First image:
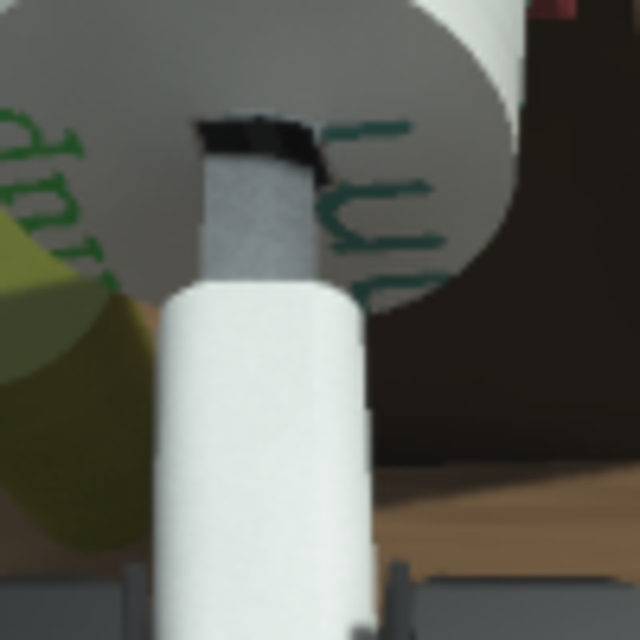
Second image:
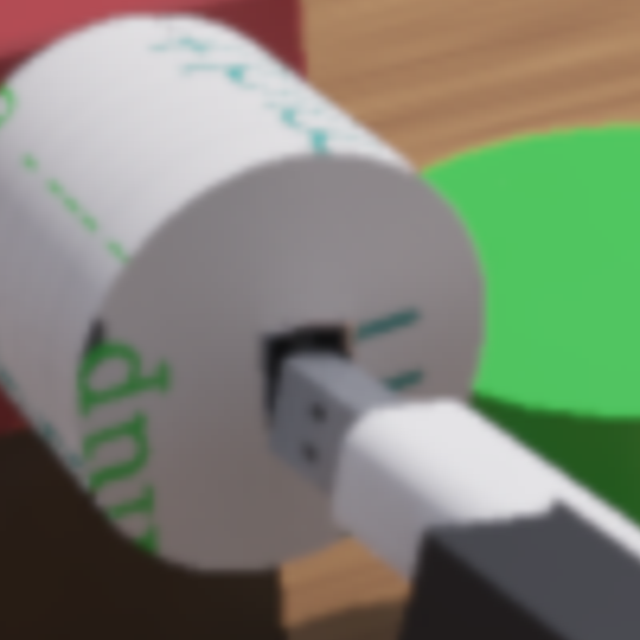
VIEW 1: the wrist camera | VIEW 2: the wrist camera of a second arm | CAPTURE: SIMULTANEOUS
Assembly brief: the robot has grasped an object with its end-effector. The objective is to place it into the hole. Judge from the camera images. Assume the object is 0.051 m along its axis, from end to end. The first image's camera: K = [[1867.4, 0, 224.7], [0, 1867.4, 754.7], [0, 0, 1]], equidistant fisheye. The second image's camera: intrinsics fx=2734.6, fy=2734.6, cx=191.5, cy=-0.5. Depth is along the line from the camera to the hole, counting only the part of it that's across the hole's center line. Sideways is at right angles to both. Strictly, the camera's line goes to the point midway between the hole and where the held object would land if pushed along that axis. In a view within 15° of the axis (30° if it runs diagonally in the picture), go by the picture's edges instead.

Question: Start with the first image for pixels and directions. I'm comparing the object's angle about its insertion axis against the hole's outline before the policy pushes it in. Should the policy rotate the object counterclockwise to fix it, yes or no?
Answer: Yes.
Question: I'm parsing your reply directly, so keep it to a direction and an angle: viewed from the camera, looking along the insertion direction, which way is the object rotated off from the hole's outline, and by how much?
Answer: clockwise 16°
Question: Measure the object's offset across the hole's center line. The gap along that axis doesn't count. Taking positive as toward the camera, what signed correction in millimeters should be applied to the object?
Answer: +2 mm
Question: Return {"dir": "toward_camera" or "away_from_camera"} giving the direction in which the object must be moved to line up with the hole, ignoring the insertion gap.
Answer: {"dir": "toward_camera"}
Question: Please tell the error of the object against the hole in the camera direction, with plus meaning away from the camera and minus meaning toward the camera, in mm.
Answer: +2 mm
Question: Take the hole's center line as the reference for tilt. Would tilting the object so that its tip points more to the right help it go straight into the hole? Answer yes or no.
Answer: yes
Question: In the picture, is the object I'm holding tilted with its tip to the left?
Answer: Yes
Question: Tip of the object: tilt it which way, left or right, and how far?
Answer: 8° to the right
